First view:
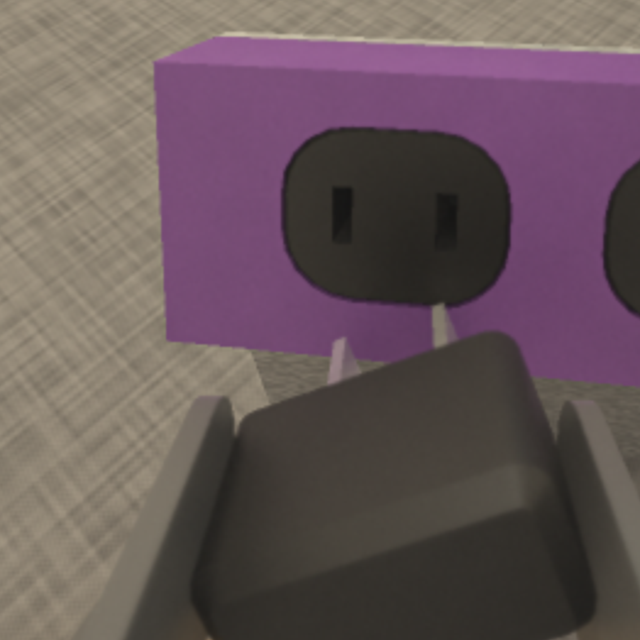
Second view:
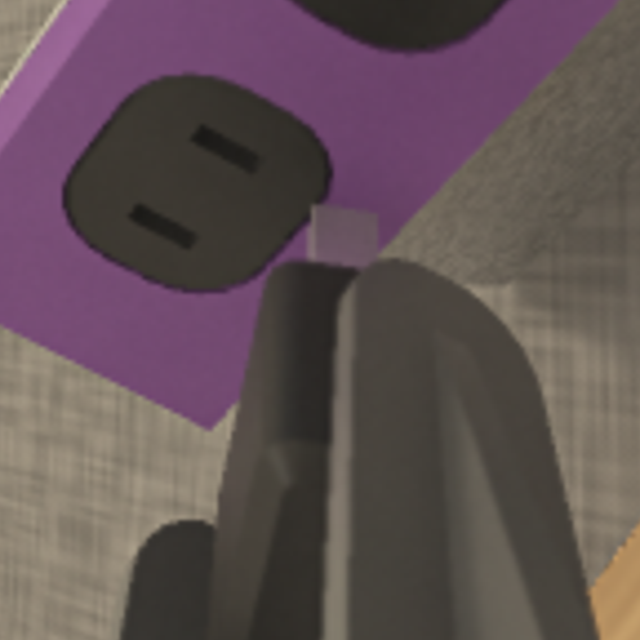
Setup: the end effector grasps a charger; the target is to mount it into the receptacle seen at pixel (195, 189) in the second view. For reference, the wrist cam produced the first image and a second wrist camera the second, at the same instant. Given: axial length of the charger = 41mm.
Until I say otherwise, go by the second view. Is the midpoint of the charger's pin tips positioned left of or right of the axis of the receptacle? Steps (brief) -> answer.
Leading end at [331, 264], receptacle at [195, 189]
Gap along the axis ≈ 1.3 mm
Pushed straight in, it lands at [332, 254]
Its miss has a component of 146.5 px right
Scale that way ≈ 10.11 px/mm
Offset = 146.5 / 10.11 = 14.5 mm
So: Right

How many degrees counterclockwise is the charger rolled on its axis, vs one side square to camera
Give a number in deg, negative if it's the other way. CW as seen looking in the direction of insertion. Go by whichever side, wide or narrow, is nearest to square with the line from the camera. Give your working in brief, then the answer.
Across its leading end, its midline runs from [299, 259] to [362, 268]
Square to the camera, that would run from [299, 264] to [362, 263]
So it's rolled about 11° clockwise
So: -11

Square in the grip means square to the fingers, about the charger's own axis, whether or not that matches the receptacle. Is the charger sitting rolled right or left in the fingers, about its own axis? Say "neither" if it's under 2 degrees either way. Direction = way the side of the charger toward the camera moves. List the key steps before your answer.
Across its leading end, its midline runs from [299, 259] to [362, 268]
Square in the fingers, that would run from [304, 250] to [357, 278]
So it's rolled about 22° left
So: Left

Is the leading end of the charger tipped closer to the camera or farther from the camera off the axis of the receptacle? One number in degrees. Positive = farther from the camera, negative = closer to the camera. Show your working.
If it were straight, the charger would be seen about 46° from end-on
It's seen about 39° from end-on
Its rear end leans 46 - 39 = 7° closer to the camera, so its leading end points farther from the camera
So: 7

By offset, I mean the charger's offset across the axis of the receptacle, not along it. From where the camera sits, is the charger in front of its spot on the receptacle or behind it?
behind

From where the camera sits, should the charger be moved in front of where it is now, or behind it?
in front

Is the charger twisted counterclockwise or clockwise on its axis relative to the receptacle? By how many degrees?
Counterclockwise, 22 degrees

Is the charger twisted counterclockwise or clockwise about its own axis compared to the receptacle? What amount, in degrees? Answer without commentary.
Counterclockwise, 22 degrees

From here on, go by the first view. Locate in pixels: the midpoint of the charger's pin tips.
[397, 342]

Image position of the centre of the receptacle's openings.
[393, 219]

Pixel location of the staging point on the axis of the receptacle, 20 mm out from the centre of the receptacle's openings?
[359, 291]

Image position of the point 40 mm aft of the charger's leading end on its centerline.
[393, 607]

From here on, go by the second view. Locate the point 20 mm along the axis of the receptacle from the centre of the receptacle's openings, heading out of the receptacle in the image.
[156, 350]

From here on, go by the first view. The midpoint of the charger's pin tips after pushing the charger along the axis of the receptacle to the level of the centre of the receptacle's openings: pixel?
[399, 337]
